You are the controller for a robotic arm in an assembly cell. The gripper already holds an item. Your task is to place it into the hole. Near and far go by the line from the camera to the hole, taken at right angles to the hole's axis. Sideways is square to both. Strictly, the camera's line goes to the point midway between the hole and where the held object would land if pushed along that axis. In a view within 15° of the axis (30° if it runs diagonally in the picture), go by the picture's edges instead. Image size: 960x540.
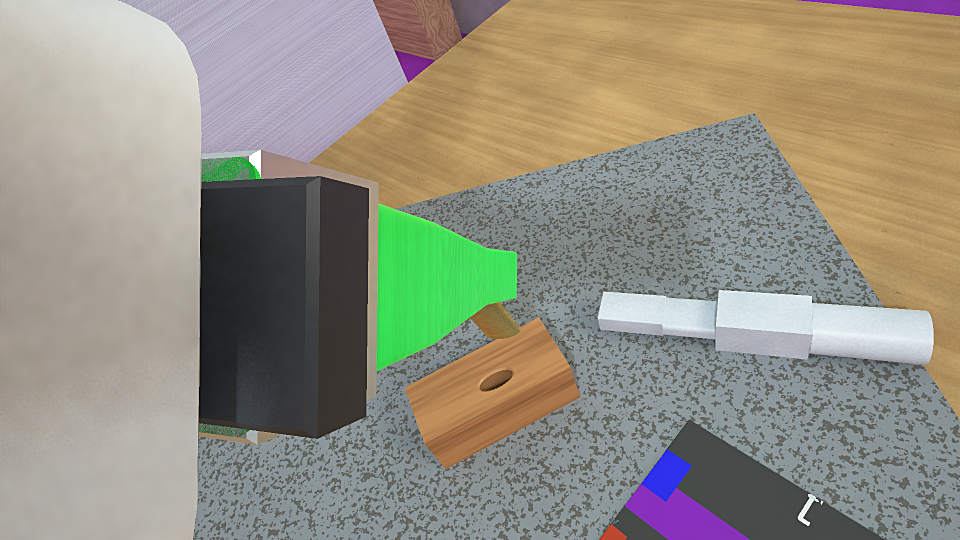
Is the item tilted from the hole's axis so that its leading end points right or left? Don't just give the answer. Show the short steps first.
Leading end at (503, 331)
10 mm back along its center line: (490, 316)
If it were straight, that would be at (494, 313)
The difference has a component of 5.5 px left
At about 3.23 px/mm, that's 5.5 / 3.23 = 1.7 mm
Its upper end leans asin(1.7 / 10) = 10° that way, so its leading end points right
Answer: Right

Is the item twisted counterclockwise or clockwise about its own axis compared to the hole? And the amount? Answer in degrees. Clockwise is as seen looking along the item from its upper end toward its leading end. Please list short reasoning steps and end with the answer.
Across its leading end, its midline runs from (485, 333) to (520, 330)
Matched to the hole, that would run from (487, 342) to (518, 321)
So it's rolled about 33° clockwise
Answer: 33° clockwise

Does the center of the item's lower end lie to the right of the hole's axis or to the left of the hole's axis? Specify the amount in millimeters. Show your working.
Leading end at (503, 331), hole at (495, 379)
Gap along the axis ≈ 22.4 mm
Pushed straight in, it lands at (519, 367)
Its miss has a component of 26.5 px right
Scale that way ≈ 2.87 px/mm
Offset = 26.5 / 2.87 = 9.2 mm
Answer: 9.2 mm right

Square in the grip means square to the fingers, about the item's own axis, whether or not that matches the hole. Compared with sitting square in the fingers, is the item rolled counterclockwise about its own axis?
Yes

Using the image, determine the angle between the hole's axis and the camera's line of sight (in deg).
34

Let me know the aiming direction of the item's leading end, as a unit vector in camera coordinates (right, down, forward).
[0.43, 0.55, 0.72]
